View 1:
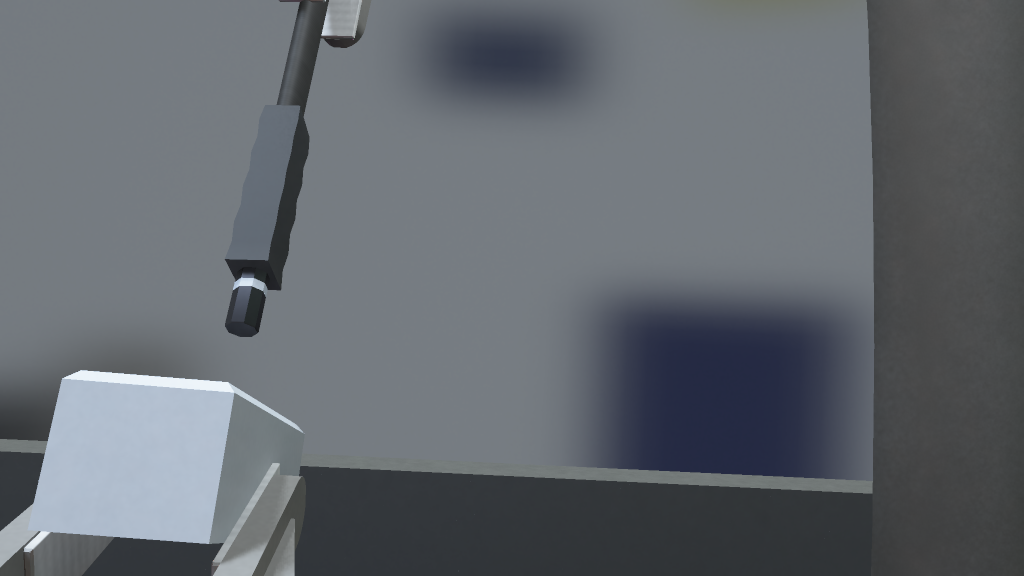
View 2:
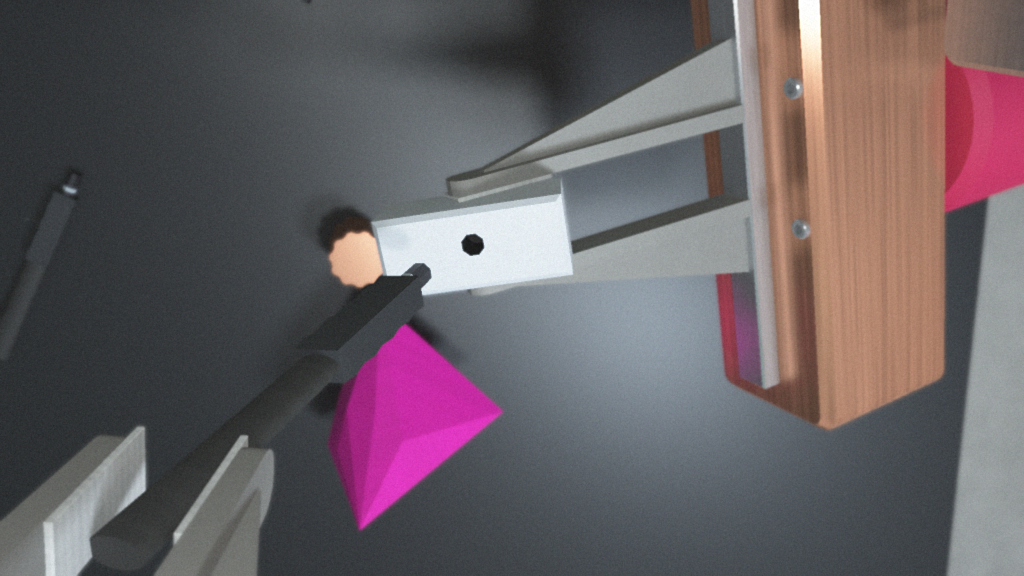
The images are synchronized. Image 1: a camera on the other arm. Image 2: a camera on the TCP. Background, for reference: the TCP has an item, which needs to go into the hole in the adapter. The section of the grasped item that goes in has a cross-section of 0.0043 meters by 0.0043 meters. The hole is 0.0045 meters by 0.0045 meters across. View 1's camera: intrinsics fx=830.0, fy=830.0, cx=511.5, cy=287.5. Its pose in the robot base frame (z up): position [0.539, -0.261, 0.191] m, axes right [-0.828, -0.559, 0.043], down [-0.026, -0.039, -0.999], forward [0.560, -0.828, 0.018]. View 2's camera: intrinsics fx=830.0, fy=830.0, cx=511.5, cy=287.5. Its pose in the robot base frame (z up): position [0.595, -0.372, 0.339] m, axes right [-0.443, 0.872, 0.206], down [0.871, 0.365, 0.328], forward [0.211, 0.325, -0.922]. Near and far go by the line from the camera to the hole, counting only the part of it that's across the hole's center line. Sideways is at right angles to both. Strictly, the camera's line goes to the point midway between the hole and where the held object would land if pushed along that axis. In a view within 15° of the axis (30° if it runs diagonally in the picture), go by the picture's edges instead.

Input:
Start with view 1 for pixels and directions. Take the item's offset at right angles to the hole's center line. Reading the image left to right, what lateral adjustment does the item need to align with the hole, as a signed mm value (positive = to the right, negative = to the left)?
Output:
-1.7 mm
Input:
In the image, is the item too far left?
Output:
No
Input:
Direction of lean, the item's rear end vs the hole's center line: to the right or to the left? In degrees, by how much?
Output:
Right, 3 deg
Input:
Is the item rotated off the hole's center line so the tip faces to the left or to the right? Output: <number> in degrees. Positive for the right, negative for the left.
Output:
-3
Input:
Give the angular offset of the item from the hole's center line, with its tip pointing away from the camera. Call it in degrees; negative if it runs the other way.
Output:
-15
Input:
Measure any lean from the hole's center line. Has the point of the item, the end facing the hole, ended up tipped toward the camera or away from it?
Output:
Toward the camera
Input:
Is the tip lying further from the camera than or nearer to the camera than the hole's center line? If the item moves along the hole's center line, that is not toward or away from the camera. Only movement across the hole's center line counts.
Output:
Further
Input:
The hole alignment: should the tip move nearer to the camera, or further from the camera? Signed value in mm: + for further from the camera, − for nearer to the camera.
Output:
-9.0
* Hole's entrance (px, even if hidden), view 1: (215, 402)
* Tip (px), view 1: (241, 330)
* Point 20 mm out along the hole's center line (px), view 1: (241, 250)
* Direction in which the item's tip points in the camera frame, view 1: [-0.03, 0.85, -0.52]
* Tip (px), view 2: (421, 272)
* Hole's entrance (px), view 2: (472, 244)
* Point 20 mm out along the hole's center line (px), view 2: (461, 276)
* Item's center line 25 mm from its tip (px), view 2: (361, 327)
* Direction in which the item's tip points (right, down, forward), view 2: [0.31, -0.39, 0.87]
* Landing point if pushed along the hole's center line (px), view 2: (430, 255)
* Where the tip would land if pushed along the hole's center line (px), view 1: (227, 411)
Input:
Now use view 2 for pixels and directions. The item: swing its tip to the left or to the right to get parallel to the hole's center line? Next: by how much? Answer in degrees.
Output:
Left, 12 deg
